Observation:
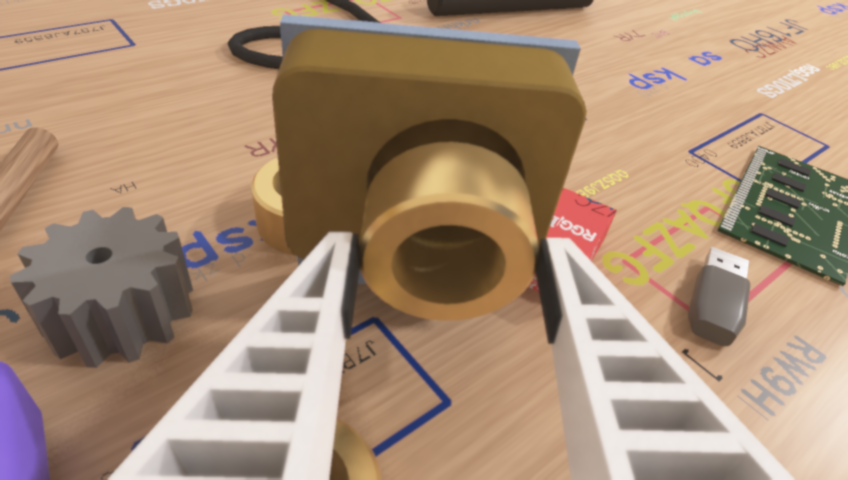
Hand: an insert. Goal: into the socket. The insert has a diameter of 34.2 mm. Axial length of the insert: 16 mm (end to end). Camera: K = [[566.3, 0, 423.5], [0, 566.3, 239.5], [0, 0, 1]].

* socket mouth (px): [445, 188]
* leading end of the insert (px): [447, 211]
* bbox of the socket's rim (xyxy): [366, 119, 524, 245]
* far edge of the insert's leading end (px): [451, 267]
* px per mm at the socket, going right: 4.6
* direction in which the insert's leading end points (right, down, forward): [0.02, -0.69, 0.73]
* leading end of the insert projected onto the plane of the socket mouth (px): [445, 189]

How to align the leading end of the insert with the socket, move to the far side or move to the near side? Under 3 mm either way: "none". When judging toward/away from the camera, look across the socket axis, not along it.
none

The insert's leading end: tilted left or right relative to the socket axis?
right
